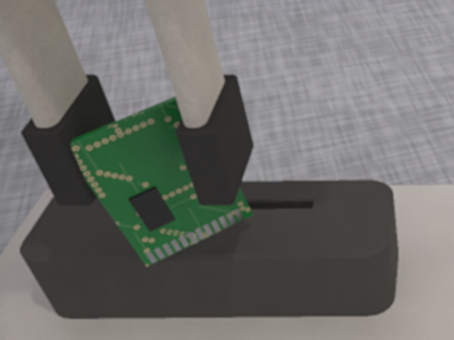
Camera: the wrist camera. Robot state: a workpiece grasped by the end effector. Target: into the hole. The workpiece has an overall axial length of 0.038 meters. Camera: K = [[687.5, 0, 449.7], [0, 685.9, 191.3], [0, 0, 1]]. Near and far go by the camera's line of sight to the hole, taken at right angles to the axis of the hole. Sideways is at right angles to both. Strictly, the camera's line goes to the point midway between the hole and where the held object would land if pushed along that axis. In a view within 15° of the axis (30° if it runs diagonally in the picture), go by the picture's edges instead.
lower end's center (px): (200, 238)
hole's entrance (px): (258, 204)
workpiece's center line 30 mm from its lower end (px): (145, 146)
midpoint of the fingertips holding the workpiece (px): (161, 174)
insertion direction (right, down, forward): [0.01, 0.76, 0.65]
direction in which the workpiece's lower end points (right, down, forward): [0.13, 0.70, 0.70]
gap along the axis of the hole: 0.0032 m
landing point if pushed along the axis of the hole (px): (203, 248)

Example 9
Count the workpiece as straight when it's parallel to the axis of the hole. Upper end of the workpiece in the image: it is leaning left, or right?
left

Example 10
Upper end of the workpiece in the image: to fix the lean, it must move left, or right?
right

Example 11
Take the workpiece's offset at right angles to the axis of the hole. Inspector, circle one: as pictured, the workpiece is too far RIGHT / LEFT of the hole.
Left

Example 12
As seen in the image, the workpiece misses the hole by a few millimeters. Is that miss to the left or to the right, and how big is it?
To the left, 15.8 mm

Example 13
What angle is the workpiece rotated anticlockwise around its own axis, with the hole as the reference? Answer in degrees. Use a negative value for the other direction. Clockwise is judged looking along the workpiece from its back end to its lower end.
31

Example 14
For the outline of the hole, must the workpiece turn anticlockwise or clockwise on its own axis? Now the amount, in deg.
clockwise, 31°

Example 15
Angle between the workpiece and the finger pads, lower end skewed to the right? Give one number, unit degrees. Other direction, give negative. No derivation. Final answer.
8

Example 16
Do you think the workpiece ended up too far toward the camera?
Yes

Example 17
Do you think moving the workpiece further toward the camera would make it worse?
Yes

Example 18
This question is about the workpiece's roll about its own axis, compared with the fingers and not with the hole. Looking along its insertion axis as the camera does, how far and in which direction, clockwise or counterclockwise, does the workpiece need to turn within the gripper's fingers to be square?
It needs to turn 31° clockwise in the fingers.

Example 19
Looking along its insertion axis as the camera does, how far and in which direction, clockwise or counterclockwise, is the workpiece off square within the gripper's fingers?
It's 31° counterclockwise off square in the fingers.
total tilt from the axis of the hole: 8°
